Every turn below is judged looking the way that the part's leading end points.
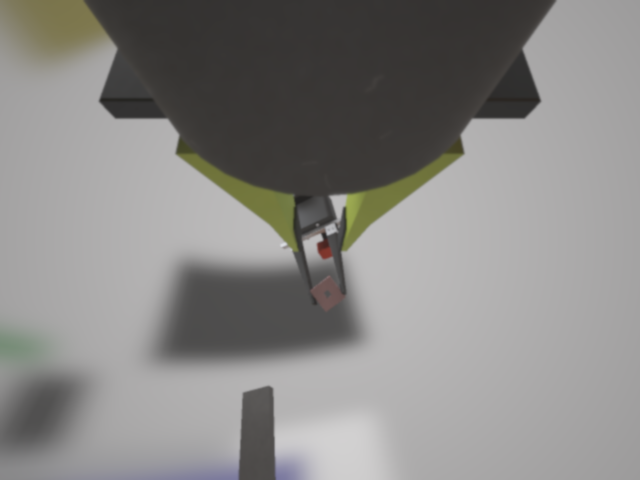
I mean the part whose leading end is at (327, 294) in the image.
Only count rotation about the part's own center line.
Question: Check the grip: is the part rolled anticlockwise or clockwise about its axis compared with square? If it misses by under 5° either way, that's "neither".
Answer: Clockwise
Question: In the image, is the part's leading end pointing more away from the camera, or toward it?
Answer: Toward
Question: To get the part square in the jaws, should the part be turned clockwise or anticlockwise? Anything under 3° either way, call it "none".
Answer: Anticlockwise
